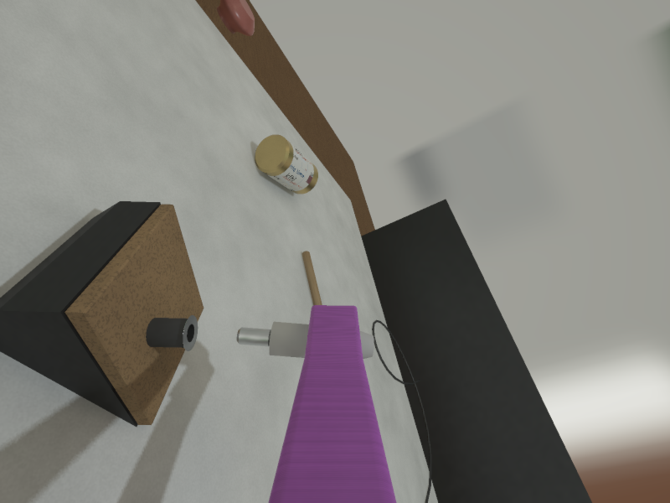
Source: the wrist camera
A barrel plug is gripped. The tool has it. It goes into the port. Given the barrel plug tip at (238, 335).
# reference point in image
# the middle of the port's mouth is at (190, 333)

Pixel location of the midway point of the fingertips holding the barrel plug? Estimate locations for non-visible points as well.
(333, 336)
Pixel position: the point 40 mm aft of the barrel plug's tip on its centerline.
(359, 345)
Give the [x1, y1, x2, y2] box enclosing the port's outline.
[186, 323, 194, 342]
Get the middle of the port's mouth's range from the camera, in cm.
12.2 cm
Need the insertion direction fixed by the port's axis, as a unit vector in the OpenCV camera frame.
[-1.00, -0.03, -0.01]
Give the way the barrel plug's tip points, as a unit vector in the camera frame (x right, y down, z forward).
[-1.00, -0.09, -0.04]
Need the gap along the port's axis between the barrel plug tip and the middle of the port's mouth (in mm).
15.7 mm
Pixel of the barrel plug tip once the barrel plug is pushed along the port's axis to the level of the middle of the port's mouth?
(189, 334)
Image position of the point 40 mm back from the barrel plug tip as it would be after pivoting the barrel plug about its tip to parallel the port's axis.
(360, 338)
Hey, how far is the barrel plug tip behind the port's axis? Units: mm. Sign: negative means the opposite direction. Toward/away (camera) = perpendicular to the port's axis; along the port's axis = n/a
-0.5
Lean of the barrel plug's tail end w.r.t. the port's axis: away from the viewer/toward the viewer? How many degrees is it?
away, 2.5°
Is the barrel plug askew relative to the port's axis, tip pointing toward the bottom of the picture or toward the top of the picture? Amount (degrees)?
up, 3.1°
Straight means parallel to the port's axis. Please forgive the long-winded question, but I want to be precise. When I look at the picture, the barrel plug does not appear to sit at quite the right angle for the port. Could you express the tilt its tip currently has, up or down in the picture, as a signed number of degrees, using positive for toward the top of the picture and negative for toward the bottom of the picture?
+3.1°
